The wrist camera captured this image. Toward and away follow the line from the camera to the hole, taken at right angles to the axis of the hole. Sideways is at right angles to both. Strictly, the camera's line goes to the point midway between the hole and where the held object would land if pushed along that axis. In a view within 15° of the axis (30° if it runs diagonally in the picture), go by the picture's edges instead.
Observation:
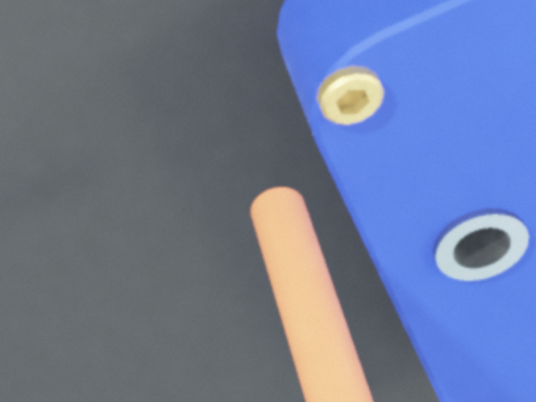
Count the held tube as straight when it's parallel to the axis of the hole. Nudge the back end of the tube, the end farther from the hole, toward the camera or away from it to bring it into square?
Away from it

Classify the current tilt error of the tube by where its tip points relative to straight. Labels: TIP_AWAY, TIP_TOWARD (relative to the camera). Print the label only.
TIP_AWAY

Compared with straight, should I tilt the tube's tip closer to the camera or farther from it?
Closer to the camera.

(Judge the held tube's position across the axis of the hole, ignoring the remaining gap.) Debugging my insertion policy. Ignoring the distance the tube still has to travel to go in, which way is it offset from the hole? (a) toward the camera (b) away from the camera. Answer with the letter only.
a

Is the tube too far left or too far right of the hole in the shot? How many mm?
Left, 19.9 mm
